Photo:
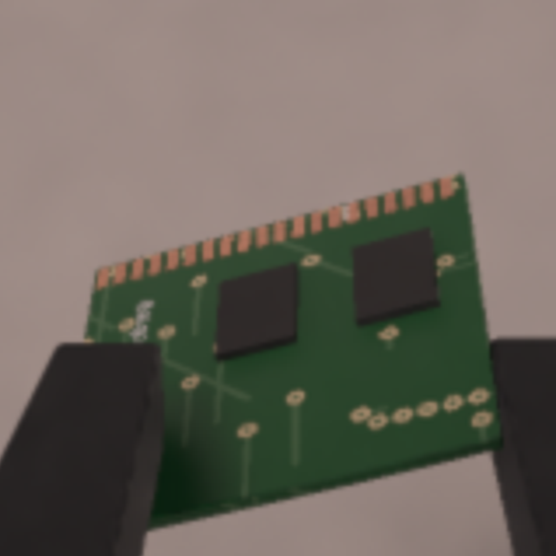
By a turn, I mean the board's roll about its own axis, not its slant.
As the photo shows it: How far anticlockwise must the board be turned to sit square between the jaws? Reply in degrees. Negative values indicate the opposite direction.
-17

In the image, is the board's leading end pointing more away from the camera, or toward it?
away

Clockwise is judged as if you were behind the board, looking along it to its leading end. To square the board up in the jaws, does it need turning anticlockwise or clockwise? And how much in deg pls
clockwise, 17°
